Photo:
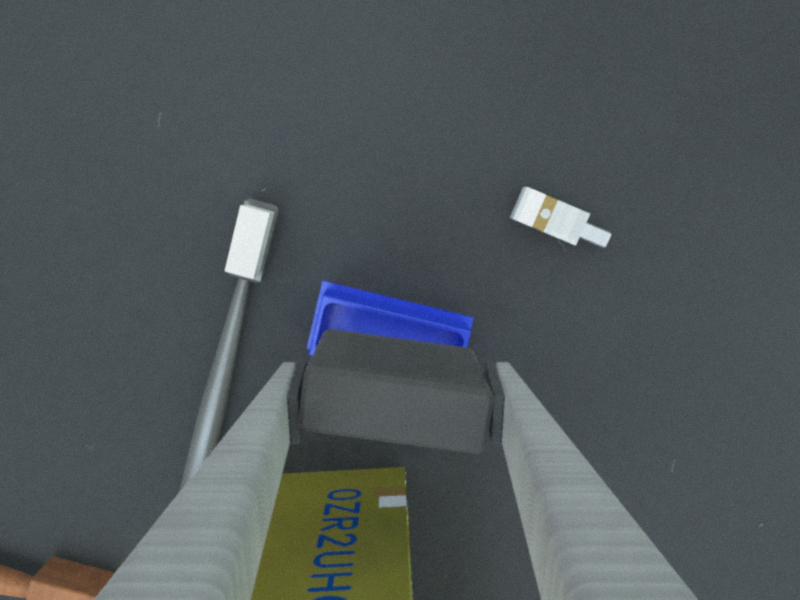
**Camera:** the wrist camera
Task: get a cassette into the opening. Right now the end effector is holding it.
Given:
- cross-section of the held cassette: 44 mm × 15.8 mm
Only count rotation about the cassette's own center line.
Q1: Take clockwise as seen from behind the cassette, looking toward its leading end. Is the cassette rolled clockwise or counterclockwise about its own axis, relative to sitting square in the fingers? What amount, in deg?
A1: 8° clockwise
